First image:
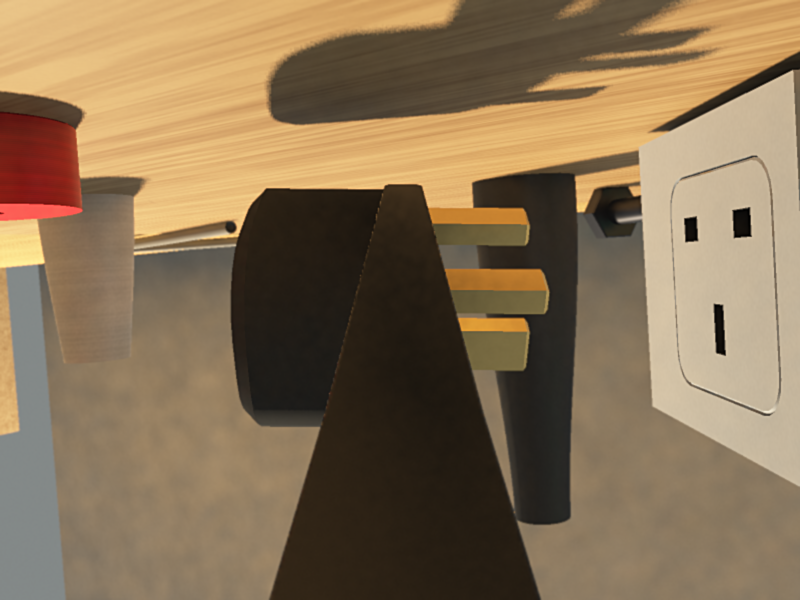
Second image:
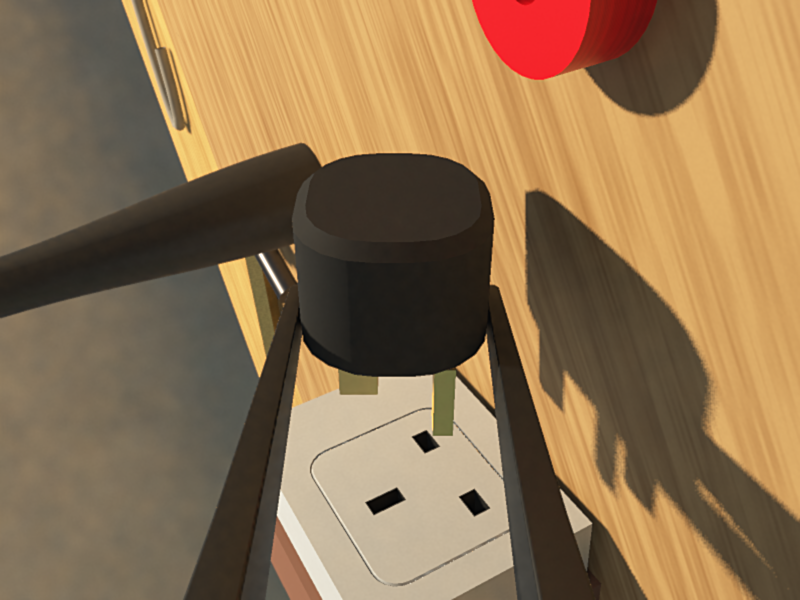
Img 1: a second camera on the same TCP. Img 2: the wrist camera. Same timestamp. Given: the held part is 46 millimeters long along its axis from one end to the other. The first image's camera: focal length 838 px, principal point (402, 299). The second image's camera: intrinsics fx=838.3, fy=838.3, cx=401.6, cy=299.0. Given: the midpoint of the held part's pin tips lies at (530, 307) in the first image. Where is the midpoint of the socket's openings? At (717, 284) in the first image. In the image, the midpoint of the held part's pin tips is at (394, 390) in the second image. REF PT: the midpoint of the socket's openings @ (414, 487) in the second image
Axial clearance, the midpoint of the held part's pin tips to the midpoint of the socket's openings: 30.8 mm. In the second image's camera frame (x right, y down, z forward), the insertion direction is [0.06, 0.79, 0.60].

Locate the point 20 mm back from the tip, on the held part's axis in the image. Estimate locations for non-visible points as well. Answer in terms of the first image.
(410, 306)
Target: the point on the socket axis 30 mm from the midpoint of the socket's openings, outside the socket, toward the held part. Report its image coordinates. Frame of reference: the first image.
(535, 296)
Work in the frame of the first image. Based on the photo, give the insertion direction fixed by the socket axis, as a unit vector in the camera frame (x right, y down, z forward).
[1.00, -0.07, 0.00]
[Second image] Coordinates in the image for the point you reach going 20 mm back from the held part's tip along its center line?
(394, 313)
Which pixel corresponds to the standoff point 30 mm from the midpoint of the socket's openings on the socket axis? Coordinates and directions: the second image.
(406, 393)
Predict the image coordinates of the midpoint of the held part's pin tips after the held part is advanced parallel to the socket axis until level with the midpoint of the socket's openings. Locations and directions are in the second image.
(404, 486)
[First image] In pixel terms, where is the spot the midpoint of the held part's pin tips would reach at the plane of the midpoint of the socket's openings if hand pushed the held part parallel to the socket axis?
(714, 295)
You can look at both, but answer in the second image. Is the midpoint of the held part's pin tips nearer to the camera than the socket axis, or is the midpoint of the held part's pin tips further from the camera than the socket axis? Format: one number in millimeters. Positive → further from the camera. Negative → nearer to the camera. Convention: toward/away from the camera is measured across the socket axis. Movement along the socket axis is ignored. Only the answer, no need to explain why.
0.5
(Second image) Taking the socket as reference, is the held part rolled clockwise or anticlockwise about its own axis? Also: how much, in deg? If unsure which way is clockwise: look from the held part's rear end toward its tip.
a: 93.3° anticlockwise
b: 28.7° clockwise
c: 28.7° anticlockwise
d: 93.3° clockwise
b
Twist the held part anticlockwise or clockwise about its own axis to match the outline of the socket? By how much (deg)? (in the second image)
28.7° anticlockwise
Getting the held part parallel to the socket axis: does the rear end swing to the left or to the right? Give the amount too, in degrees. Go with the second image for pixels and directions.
3.8° left
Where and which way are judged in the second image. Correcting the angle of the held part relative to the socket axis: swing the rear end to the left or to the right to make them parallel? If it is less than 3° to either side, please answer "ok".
left
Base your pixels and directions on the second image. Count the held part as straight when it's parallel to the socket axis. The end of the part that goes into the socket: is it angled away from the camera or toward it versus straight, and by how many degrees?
Toward the camera, 1.8°
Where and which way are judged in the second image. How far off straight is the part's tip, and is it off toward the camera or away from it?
1.8°, toward the camera
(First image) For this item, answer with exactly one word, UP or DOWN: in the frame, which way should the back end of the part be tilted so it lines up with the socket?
DOWN
